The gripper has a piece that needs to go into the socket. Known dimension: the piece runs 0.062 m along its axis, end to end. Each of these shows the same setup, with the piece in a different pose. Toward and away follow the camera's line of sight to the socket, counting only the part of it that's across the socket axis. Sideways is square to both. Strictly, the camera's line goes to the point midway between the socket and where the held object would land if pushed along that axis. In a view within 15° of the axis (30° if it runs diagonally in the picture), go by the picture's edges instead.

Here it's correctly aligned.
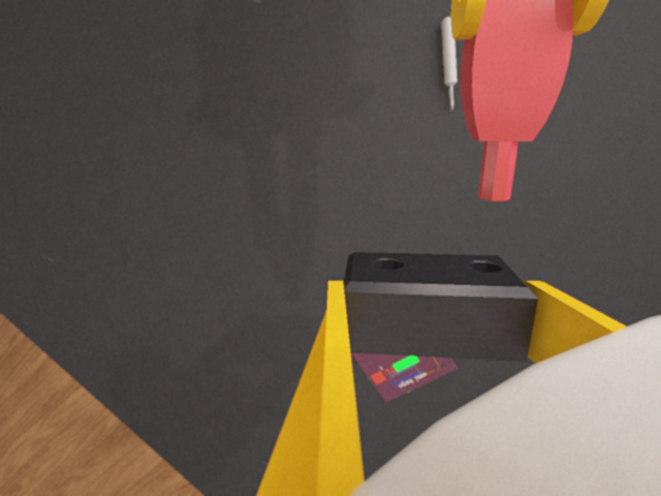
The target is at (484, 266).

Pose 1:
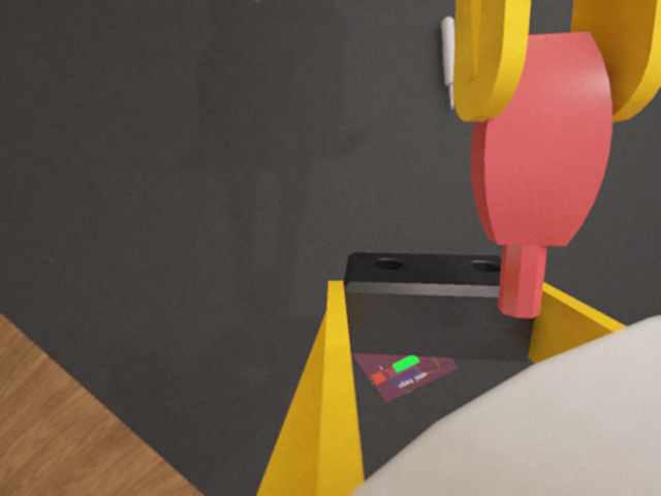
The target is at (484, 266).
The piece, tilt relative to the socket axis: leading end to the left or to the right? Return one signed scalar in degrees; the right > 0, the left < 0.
3
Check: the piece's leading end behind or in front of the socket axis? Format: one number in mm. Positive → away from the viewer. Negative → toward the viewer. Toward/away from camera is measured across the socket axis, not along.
-33.3
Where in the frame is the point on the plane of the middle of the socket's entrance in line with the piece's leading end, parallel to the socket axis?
(517, 317)

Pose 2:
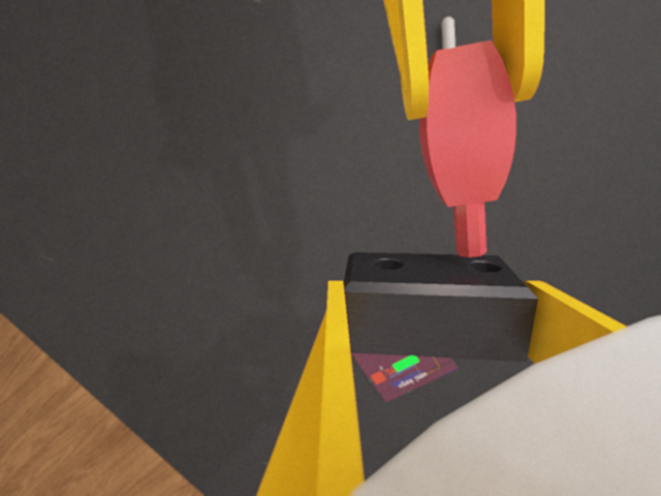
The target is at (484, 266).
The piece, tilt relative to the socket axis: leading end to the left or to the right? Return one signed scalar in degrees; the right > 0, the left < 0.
9
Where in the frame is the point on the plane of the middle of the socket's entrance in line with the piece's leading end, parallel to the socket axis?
(469, 265)

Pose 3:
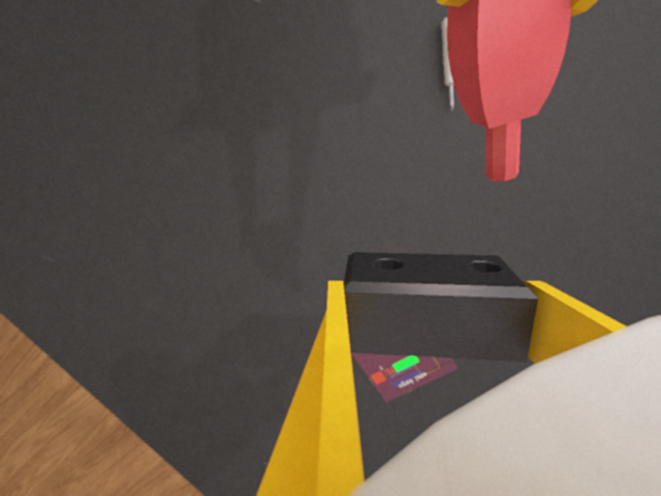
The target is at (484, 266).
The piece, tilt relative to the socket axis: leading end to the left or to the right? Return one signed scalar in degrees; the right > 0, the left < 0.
5
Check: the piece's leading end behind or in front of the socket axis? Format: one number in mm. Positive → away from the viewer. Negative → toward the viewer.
1.9
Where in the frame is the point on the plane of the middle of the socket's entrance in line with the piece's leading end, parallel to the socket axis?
(490, 265)

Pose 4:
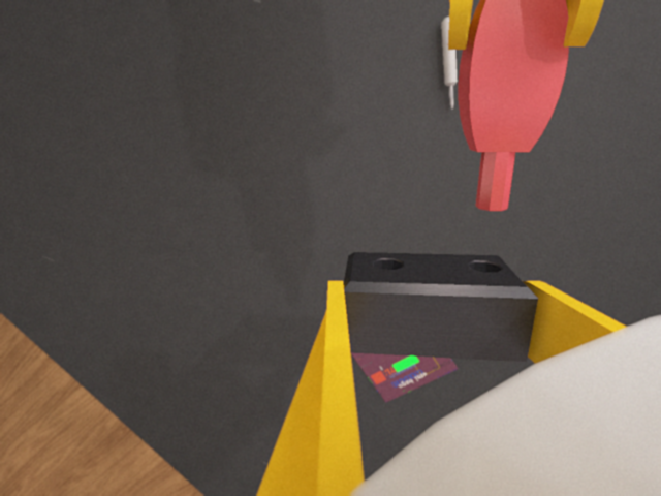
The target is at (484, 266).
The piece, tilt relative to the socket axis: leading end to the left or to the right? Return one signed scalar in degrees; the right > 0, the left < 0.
0
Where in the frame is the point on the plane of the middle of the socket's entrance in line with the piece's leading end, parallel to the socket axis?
(483, 266)

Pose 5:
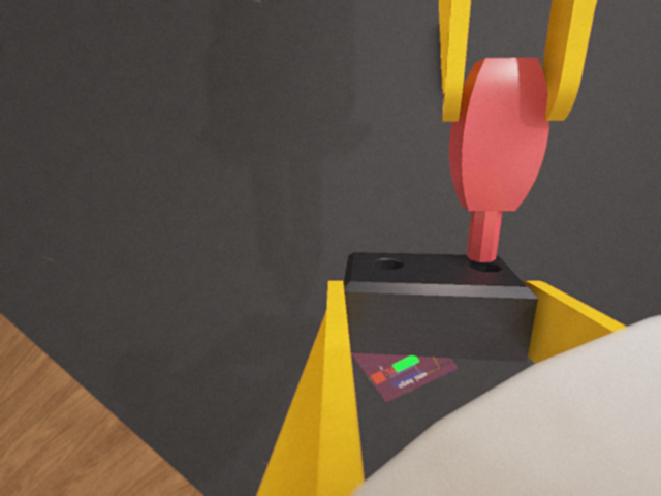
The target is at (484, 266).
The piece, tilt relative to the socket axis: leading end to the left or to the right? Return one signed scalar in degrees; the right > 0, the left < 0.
0
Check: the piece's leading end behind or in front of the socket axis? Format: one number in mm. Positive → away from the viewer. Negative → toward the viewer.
4.7
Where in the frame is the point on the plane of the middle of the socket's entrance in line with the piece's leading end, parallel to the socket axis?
(480, 261)

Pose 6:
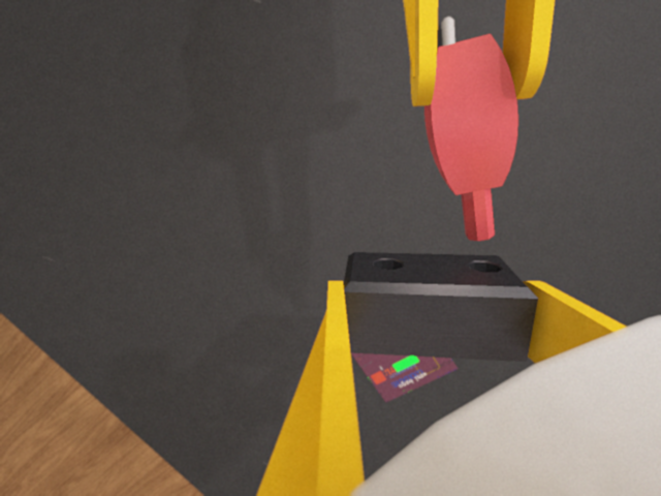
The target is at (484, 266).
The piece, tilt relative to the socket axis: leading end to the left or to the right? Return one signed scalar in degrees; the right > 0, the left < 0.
11
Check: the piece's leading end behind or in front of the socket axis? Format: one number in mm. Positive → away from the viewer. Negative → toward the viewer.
8.6
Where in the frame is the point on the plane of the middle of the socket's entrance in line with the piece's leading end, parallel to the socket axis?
(477, 256)

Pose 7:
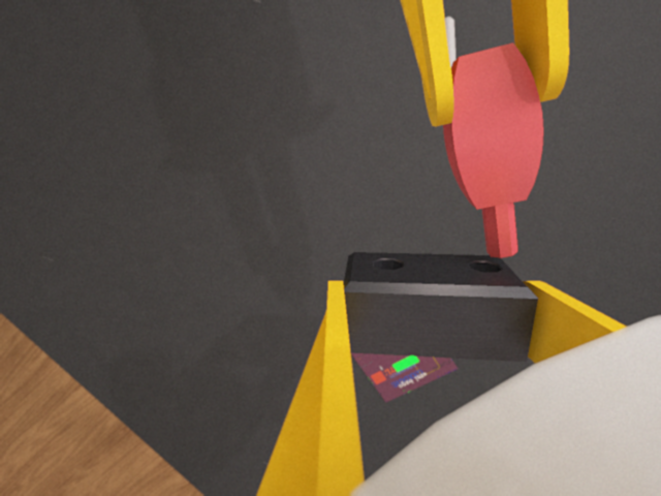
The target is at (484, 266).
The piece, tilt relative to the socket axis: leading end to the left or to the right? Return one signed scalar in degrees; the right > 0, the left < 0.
12
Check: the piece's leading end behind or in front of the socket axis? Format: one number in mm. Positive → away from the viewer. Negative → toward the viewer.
3.2
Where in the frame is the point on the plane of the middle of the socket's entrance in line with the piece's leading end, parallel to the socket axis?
(500, 265)
